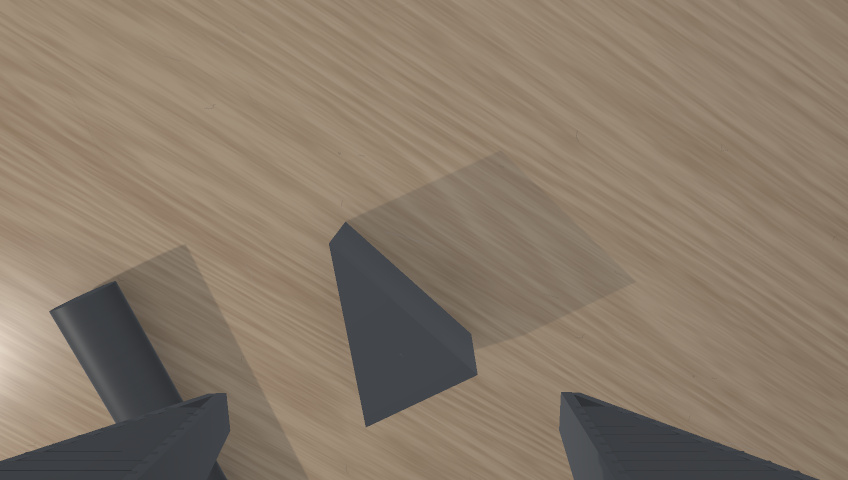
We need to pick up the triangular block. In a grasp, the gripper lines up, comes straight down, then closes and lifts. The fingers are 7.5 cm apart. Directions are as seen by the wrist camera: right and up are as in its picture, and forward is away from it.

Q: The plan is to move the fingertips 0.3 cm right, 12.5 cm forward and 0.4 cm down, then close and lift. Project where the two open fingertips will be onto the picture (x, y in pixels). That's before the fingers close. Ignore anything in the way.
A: [330, 335] and [498, 334]

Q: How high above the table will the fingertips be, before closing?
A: 2.8 cm

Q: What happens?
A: It's held firmly, and lifts cleanly.

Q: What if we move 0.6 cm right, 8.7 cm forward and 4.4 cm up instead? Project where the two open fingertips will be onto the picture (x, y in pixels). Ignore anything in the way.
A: [322, 227] and [520, 226]

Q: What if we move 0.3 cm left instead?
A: [213, 412] and [545, 411]

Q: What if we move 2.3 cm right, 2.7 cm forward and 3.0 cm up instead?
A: [346, 273] and [621, 271]

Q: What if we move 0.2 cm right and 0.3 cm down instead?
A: [238, 426] and [570, 426]

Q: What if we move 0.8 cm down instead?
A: [228, 449] and [559, 448]

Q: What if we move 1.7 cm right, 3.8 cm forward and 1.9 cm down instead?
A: [330, 437] and [587, 436]
